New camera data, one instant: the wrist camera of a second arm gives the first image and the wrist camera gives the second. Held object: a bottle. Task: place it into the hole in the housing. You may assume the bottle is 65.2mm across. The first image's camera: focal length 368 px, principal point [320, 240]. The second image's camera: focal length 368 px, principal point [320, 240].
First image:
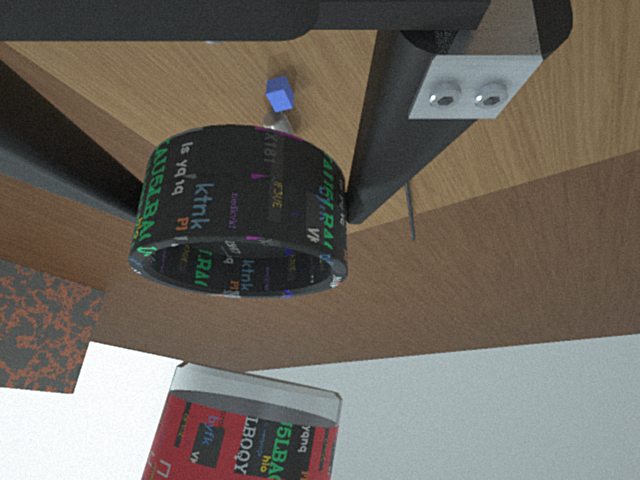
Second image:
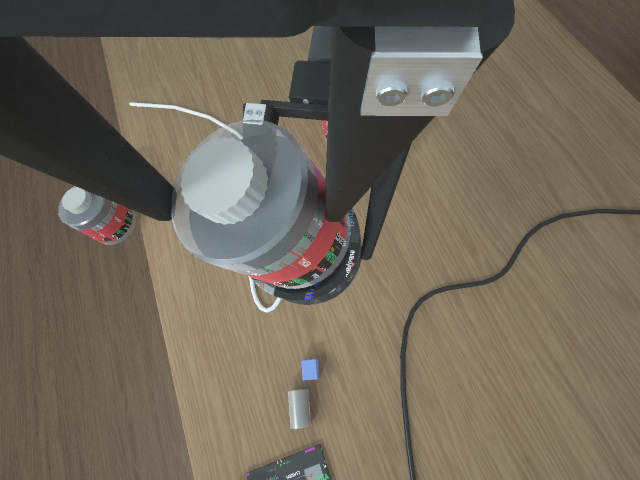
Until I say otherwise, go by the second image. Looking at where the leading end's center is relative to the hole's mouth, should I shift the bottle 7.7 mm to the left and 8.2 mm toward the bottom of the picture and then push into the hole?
No. That move goes the wrong way. Swing the bottle's rear end 10.8° to the right, pivoting on its leading end. Move the bottle 7.7 mm to the left and 8.2 mm toward the top of the picture. Then guide it straight in.
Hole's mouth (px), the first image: [243, 275]
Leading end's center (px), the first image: [262, 377]
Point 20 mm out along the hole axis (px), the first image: [240, 324]
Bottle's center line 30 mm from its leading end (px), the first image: [242, 463]
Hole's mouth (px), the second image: [298, 238]
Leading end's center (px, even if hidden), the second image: [298, 234]
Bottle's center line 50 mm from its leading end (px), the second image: [258, 206]
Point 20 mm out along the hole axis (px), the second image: [292, 230]
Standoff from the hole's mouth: 39.6 mm
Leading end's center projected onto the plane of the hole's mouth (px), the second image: [309, 249]
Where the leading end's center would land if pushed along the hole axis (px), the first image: [267, 279]
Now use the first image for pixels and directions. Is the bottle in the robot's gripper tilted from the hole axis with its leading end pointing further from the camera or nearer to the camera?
Nearer
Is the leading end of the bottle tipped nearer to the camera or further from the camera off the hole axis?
Nearer
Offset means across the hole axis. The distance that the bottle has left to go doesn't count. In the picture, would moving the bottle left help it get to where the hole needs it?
Yes
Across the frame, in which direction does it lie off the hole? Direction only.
right
